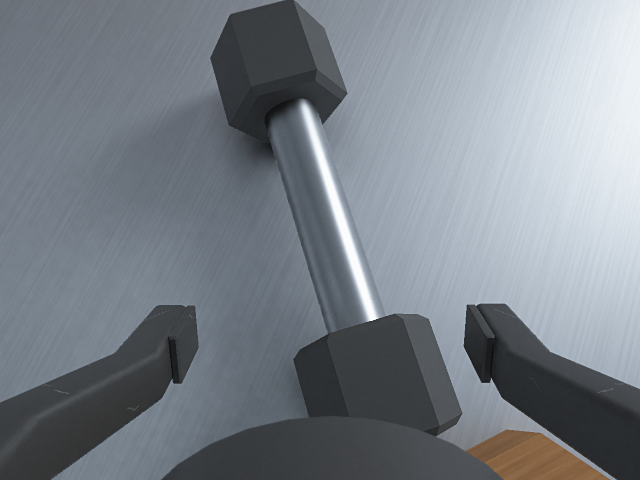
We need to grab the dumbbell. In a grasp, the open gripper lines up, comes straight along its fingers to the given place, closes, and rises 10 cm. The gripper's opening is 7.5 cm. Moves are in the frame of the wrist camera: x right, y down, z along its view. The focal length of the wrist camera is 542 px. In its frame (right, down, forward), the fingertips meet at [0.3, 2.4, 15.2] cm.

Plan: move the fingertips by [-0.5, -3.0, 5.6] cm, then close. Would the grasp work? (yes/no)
no

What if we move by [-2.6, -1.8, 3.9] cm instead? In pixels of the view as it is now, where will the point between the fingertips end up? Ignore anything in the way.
[254, 256]

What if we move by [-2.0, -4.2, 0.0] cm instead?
[258, 176]

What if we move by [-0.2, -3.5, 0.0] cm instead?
[322, 200]
